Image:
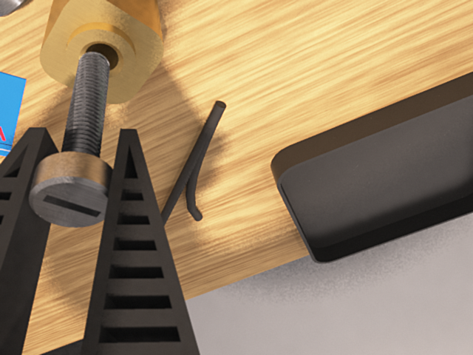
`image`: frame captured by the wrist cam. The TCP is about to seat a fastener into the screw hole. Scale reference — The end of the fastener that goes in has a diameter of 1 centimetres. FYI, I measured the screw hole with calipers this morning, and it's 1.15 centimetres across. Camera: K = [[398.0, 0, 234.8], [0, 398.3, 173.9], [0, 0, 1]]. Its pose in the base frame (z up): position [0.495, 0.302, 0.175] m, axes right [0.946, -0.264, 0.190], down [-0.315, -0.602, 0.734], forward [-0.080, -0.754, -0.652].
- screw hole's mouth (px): (101, 60)
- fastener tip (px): (94, 64)
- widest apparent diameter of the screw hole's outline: 34 px
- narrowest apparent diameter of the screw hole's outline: 28 px
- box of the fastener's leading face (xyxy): [79, 51, 109, 76]
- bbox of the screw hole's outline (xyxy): [84, 45, 118, 74]
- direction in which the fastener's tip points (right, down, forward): [-0.15, -0.74, 0.66]
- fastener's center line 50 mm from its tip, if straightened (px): (86, 174)
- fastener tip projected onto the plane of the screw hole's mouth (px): (95, 49)
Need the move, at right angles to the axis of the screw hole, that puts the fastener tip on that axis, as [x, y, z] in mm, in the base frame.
[-0.4, -4.8, 0.0]
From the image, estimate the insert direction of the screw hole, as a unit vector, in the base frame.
[0.00, 0.00, -1.00]
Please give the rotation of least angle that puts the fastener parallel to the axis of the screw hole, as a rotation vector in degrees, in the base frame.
[1, 2, 0]
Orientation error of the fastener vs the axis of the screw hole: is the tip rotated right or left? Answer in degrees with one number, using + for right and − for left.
2.3
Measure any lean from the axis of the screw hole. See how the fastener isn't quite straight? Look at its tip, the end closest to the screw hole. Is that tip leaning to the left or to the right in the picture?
Right
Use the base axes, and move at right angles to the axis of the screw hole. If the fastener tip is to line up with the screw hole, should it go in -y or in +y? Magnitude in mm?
-y, 5 mm
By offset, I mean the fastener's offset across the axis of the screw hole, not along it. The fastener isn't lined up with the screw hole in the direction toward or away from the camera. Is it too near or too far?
Too near
